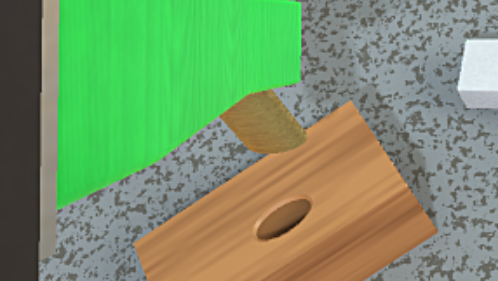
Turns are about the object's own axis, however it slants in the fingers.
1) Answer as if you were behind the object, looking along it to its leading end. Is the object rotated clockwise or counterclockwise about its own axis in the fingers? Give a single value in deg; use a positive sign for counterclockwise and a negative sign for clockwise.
3
